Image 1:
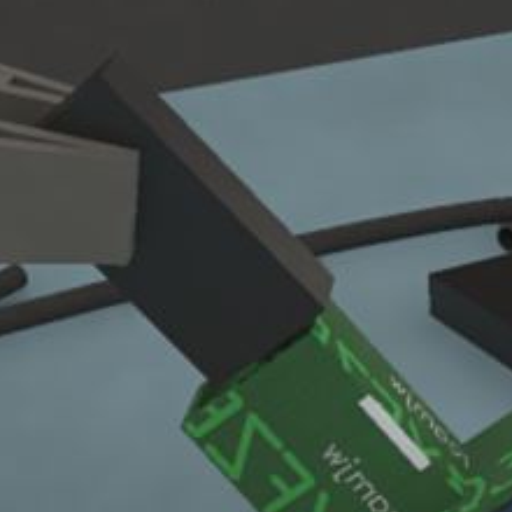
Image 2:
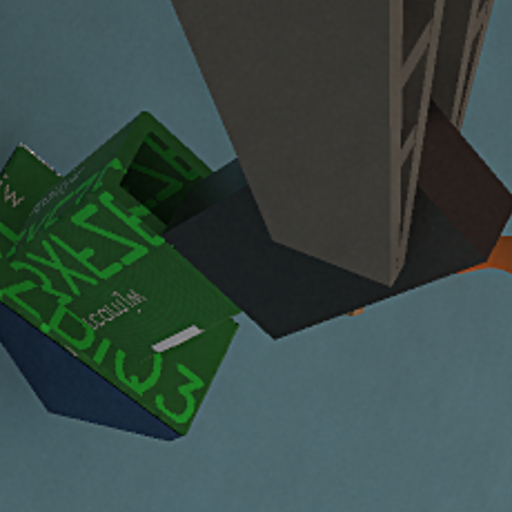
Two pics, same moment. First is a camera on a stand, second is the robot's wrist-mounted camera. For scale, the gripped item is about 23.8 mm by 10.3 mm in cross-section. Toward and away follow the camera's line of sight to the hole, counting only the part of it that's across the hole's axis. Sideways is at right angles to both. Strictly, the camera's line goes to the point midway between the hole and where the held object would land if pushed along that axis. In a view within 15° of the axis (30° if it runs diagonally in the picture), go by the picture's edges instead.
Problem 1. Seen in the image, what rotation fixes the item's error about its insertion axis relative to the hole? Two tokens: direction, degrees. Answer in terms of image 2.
anticlockwise 3

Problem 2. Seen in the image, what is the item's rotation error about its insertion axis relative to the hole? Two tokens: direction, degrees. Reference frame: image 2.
clockwise 3

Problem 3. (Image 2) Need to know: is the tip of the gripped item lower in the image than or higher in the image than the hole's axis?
lower

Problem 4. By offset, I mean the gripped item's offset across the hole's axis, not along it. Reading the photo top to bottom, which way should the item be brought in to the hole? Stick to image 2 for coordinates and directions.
Toward the top

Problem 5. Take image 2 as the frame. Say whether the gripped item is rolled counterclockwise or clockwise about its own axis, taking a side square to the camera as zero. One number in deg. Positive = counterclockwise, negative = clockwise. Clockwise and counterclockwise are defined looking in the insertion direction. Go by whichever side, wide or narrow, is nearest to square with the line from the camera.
27

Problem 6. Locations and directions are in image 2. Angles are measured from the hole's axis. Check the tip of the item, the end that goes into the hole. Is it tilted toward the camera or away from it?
Away from it

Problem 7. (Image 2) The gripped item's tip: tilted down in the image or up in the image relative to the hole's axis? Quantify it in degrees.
1 degree up
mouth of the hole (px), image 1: (252, 359)
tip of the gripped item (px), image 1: (275, 333)
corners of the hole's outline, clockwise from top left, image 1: (205, 384), (314, 303), (303, 333), (191, 415)
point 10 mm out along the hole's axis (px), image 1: (212, 314)
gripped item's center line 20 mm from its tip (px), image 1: (189, 245)
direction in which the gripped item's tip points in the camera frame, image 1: [0.69, 0.71, 0.14]
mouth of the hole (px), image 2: (197, 212)
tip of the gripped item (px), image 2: (234, 264)
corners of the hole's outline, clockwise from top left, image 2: (149, 129), (269, 238), (243, 292), (118, 184)
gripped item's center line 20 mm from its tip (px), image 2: (305, 229)
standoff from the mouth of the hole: 0.23 cm
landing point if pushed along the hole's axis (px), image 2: (226, 269)
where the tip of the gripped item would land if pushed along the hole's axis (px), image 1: (285, 344)

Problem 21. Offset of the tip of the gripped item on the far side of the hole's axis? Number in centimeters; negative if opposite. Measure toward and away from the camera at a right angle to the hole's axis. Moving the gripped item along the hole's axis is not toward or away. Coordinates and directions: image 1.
-0.75

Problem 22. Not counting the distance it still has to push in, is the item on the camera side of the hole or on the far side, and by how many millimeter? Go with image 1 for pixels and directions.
On the camera side, 7.5 mm.
